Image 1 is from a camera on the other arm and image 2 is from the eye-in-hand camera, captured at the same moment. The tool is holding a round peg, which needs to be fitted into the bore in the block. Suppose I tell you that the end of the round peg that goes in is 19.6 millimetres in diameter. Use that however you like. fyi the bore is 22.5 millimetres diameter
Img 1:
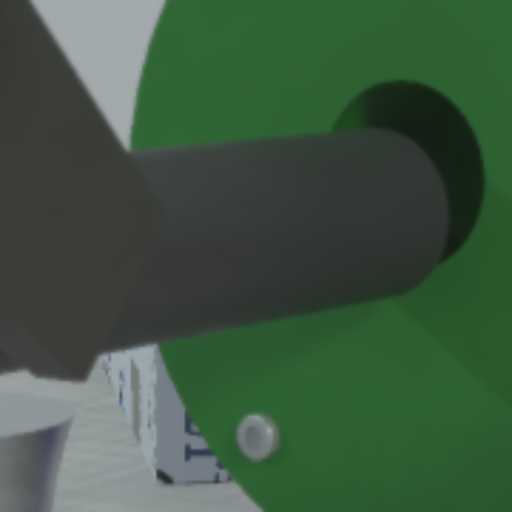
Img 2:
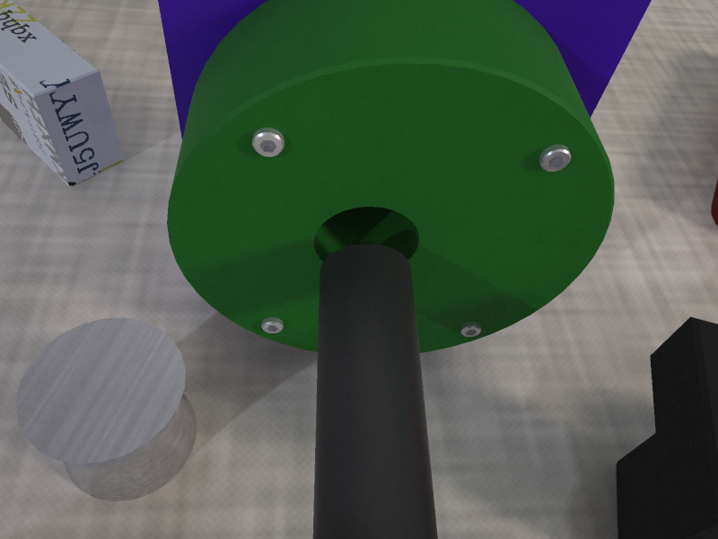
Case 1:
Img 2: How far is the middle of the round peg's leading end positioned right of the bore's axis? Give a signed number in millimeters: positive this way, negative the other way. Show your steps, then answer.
Tip at (365,265), bore at (366,243)
Gap along the axis ≈ 3.1 mm
Pushed straight in, it lands at (364,254)
Its miss has a component of 2.7 px left
Scale that way ≈ 4.62 px/mm
Offset = 2.7 / 4.62 = 0.6 mm
=> -0.6

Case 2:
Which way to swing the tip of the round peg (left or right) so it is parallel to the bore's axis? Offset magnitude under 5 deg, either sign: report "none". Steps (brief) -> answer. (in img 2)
Tip at (365,265)
50 mm back along its center line: (374,509)
If it were straight, that would be at (380,509)
The difference has a component of 6.6 px left
At about 6.17 px/mm, that's 6.6 / 6.17 = 1.1 mm
Its back end leans asin(1.1 / 50) = 1° that way, so its tip points right
=> none

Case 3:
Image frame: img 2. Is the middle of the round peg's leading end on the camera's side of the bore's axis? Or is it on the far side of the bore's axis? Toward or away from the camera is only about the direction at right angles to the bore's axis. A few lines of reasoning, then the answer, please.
Img 2: tip at (365,265), bore at (366,243)
Img 1: tip at (387,211), bore at (402,176)
Let g be the gap along the axis, d the offset away from img 2's camera, and s the offset to the right in img 2
s ≈ -0.6 mm
In img 2 it looks 4.8 mm out along the axis: 0.77 g + 0.64 d = 4.8
In img 1 it looks 3.8 mm across the axis (down is positive): 1.0 d = 3.8
Solving: g = 3.1 mm, d = 3.8 mm
=> far side

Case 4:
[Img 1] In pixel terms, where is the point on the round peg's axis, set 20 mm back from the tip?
(280,227)

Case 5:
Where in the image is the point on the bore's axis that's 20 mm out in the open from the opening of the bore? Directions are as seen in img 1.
(300,189)

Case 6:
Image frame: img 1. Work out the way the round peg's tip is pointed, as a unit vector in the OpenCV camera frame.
[0.49, -0.05, 0.87]

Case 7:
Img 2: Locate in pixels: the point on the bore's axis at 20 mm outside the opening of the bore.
(372,322)

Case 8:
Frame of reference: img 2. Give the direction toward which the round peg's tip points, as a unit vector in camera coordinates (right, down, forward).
[-0.02, -0.79, 0.61]

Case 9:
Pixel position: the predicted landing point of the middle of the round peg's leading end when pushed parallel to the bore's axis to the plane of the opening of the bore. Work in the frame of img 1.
(402,209)
